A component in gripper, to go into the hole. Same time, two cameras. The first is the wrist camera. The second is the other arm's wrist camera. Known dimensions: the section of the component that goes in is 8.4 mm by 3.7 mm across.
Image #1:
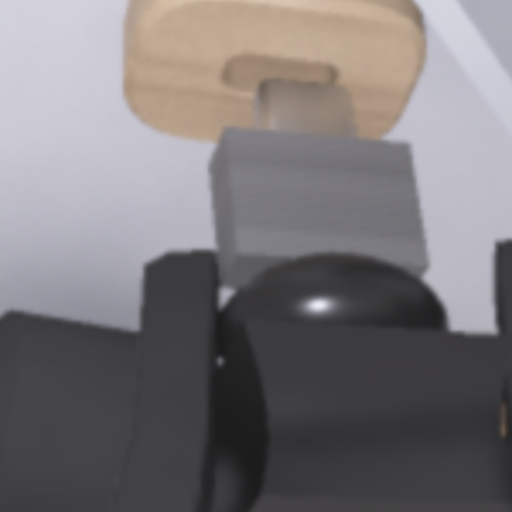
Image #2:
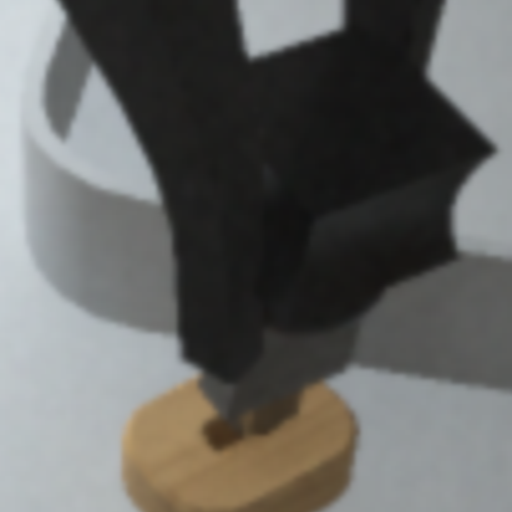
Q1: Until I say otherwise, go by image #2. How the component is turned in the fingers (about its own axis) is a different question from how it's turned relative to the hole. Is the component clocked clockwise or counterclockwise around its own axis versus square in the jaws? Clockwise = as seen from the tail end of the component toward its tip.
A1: Clockwise

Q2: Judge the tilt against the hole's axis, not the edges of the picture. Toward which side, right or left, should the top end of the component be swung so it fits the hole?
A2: left

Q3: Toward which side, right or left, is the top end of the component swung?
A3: right

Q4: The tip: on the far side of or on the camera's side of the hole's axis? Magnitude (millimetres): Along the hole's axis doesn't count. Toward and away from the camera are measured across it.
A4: 0.8 mm to the far side

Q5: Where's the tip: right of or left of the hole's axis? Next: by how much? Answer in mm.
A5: 1.9 mm right

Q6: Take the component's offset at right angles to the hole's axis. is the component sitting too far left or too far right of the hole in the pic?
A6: too far right
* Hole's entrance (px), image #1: (280, 79)
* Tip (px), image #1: (301, 94)
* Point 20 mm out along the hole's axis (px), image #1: (291, 271)
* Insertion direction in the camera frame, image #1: [-0.03, -0.85, 0.53]
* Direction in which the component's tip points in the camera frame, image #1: [-0.09, -0.89, 0.45]
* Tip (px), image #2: (262, 416)
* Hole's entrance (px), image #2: (244, 424)
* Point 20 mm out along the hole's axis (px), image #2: (257, 292)
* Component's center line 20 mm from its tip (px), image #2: (297, 286)
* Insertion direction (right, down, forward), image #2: [-0.02, 0.60, 0.80]
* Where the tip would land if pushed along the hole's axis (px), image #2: (262, 420)
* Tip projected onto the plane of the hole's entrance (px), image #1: (301, 88)

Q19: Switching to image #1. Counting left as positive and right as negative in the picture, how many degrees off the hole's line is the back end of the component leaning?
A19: -3.0°

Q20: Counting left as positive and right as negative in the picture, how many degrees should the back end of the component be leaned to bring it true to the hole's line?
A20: 3.0°
